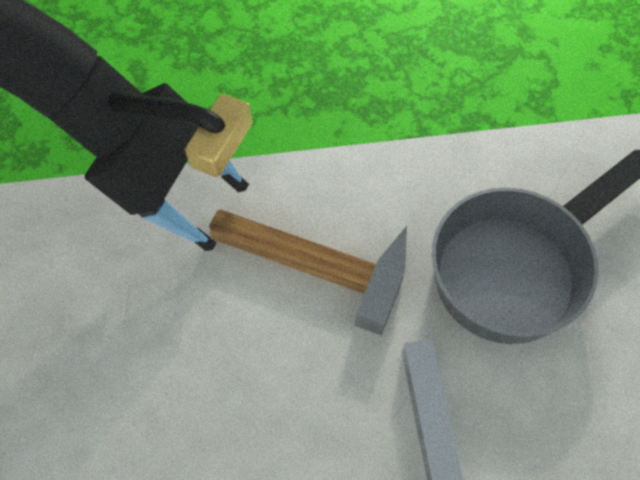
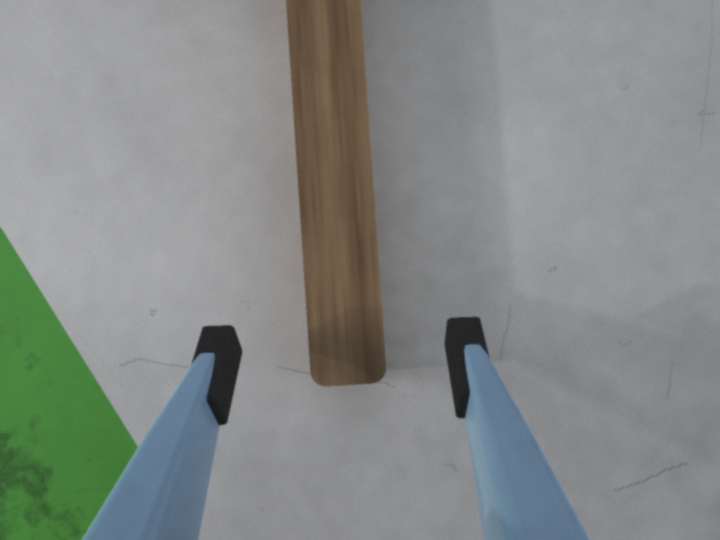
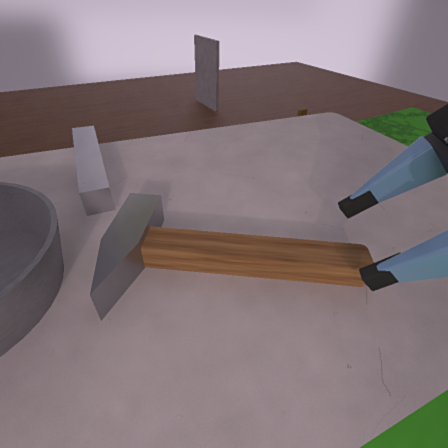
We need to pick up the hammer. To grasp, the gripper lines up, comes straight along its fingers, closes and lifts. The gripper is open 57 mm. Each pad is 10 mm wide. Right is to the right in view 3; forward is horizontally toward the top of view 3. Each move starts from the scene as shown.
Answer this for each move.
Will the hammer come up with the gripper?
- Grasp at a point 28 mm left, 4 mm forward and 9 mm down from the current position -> No.
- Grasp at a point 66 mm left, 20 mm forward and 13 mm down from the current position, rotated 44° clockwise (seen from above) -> No.
